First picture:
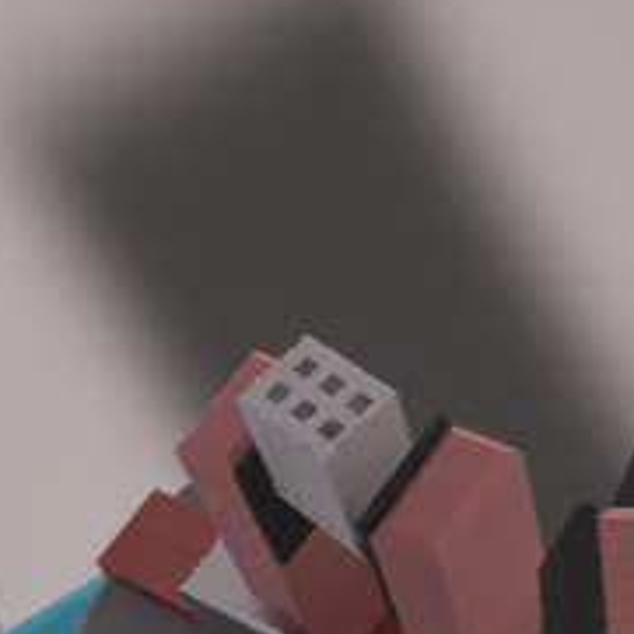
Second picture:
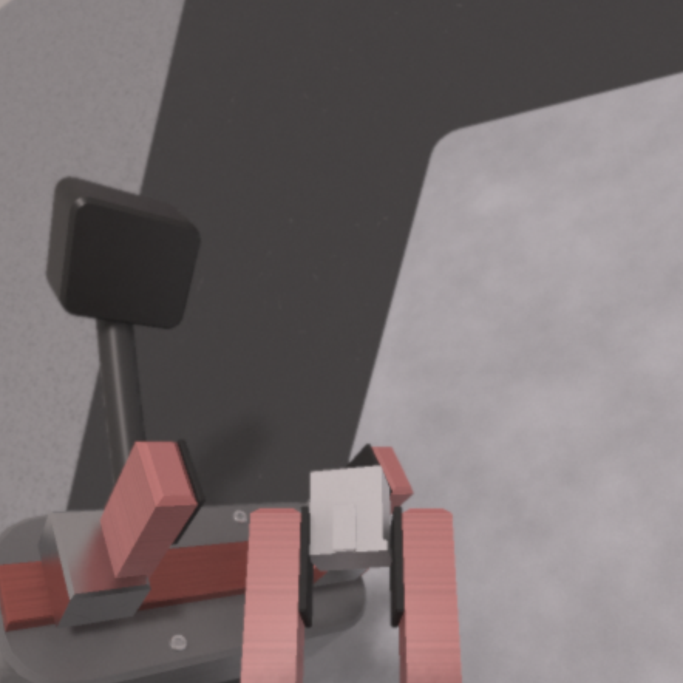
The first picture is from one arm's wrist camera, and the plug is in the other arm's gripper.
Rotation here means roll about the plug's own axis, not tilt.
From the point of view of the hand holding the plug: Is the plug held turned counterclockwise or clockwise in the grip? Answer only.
counterclockwise
